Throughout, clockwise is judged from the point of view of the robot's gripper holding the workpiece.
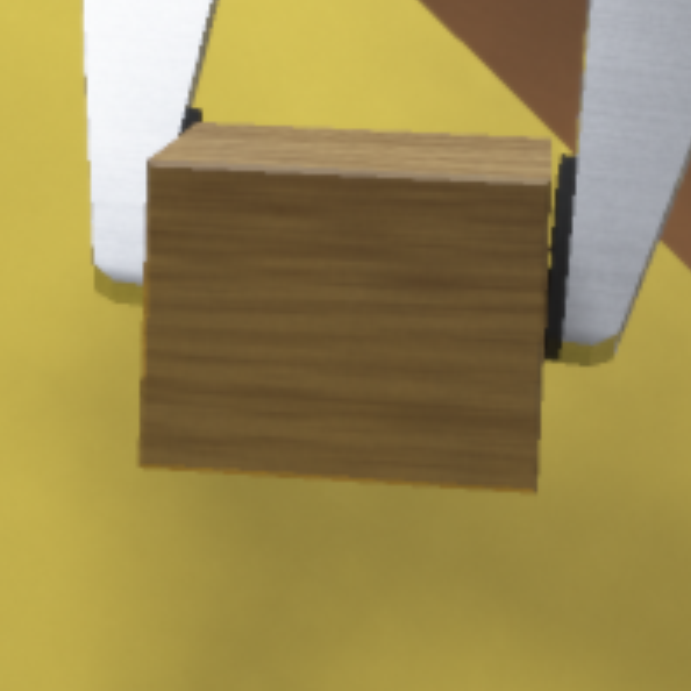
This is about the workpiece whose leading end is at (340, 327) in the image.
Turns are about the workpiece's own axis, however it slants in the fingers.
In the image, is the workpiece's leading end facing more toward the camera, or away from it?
toward
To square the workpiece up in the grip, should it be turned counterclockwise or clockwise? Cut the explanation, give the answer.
counterclockwise
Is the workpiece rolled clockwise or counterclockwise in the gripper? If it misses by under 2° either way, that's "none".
clockwise
